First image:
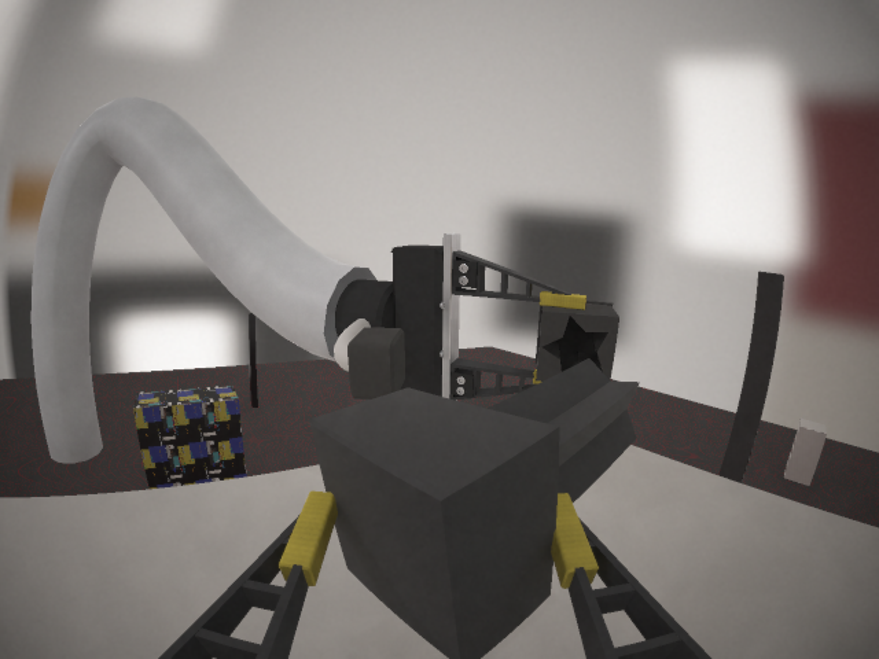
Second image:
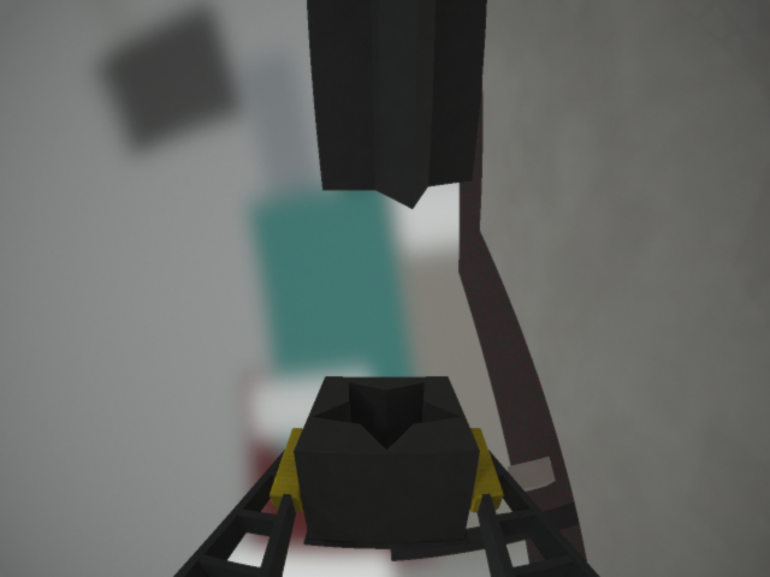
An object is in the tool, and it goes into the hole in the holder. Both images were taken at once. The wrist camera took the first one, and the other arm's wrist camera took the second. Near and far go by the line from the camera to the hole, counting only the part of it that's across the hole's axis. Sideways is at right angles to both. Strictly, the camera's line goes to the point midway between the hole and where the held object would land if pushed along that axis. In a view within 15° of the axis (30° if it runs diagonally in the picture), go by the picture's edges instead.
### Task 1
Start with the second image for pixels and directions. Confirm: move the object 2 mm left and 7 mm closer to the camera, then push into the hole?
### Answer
Not yet. Swing the object's rear end 33° farther from the camera, pivoting on its tip. Twist it 9° clockwise, as seen from its rear end. Then make that move, and slide it straight in.
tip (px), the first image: [602, 404]
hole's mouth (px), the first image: [577, 350]
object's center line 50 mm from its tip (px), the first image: [539, 449]
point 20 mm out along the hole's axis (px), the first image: [579, 361]
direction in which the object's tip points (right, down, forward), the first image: [0.75, -0.19, 0.64]
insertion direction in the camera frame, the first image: [0.26, -0.28, 0.92]
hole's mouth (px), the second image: [386, 407]
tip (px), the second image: [395, 174]
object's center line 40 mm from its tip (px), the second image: [395, 33]
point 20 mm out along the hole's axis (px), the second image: [386, 343]
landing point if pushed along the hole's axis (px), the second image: [394, 396]
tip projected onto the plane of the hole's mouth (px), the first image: [588, 355]
